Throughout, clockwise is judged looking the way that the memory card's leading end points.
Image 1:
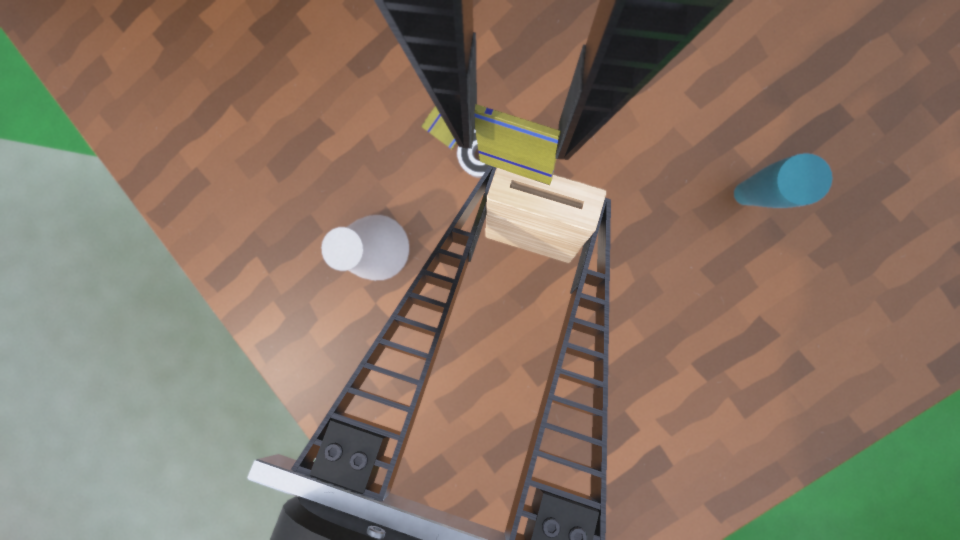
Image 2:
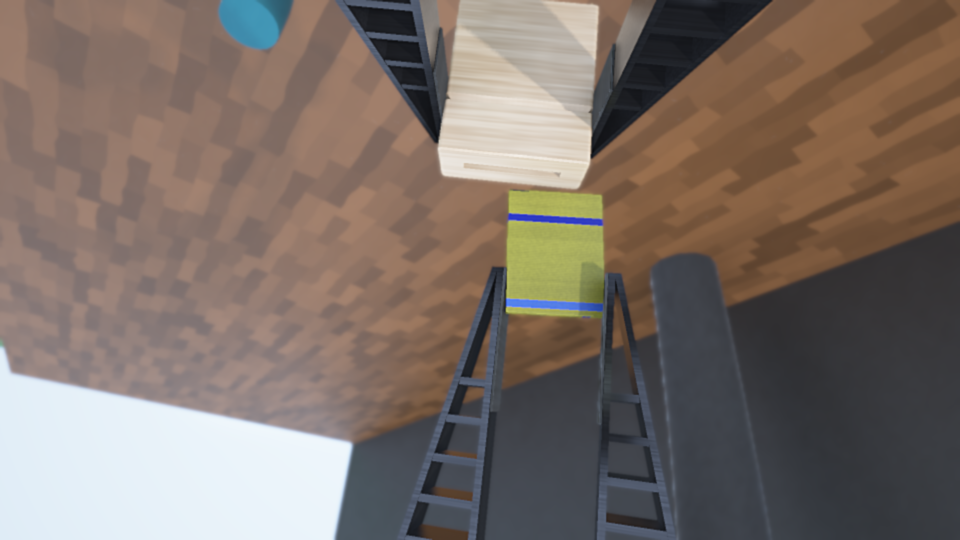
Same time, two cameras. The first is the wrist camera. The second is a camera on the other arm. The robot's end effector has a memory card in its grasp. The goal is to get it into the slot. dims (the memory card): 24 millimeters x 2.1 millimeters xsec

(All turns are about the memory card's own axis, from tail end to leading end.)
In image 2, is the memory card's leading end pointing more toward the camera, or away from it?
away
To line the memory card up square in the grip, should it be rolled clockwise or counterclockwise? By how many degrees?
14° counterclockwise
